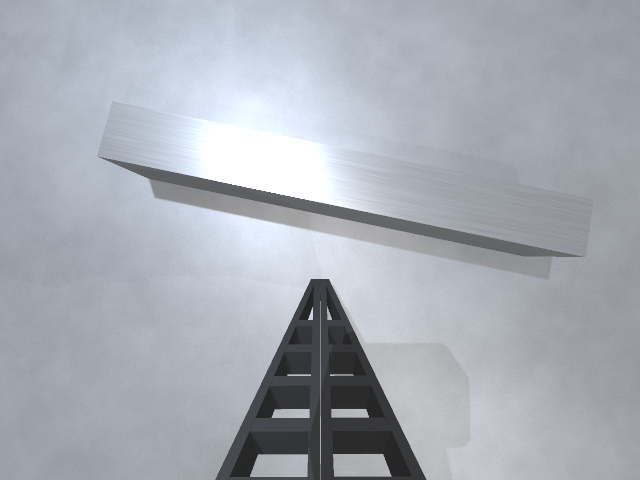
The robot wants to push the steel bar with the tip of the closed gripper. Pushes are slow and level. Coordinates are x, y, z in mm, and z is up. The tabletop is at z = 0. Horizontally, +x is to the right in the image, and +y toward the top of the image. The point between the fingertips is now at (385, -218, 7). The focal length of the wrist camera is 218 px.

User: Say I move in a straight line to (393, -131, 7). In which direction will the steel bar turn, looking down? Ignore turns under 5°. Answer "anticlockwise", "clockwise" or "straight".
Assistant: clockwise
